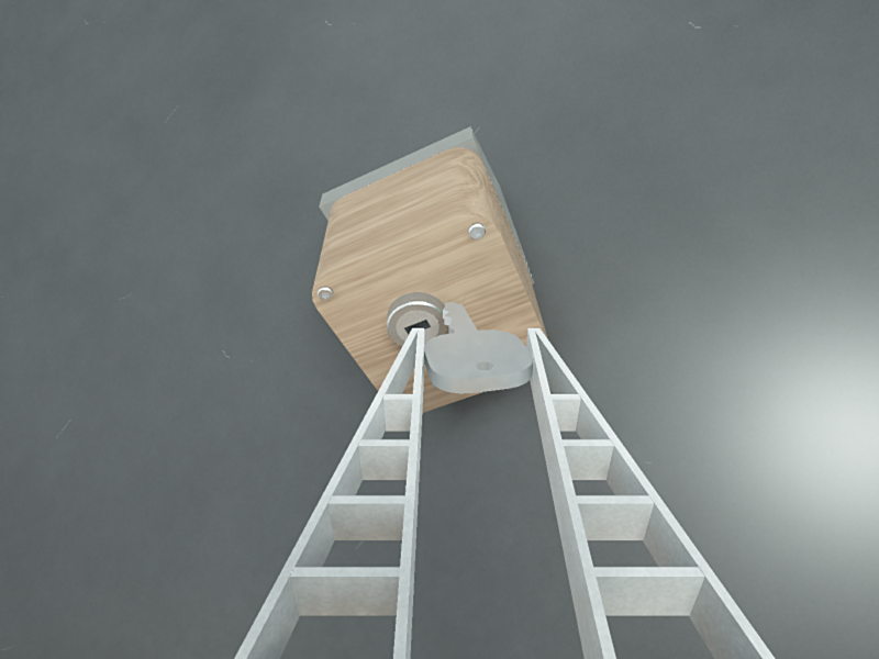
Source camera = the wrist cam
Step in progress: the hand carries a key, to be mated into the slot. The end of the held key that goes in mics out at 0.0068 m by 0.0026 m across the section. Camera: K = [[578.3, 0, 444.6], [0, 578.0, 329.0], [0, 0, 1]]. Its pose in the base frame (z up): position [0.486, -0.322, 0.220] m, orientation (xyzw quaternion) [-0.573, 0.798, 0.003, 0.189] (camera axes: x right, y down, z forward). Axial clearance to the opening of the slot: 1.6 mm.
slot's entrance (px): (417, 327)
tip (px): (448, 306)
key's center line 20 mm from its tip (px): (463, 334)
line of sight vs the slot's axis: 39 degrees
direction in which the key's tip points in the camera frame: [-0.19, -0.40, 0.90]
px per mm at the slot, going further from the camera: 2.6
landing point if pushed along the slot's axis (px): (448, 303)
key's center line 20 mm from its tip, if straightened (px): (452, 352)
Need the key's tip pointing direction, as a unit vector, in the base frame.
[0.68, 0.23, -0.69]
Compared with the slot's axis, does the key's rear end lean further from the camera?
no
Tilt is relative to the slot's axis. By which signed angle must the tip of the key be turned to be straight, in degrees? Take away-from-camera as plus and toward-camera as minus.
-15°
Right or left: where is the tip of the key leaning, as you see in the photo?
left
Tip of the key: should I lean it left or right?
Right.
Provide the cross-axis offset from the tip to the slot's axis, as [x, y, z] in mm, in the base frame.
[-2.4, 11.8, -3.3]
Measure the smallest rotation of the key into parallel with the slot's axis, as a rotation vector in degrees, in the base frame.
[-8, -10, -11]
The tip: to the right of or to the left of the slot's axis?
right
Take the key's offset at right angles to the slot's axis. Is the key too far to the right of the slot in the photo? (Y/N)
Y
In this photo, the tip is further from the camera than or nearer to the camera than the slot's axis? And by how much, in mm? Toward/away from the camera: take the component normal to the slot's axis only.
8 mm nearer
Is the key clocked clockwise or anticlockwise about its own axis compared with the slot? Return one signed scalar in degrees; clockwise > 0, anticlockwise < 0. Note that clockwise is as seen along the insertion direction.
+24
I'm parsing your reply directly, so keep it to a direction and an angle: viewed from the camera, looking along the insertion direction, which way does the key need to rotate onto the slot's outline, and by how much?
counterclockwise 24°
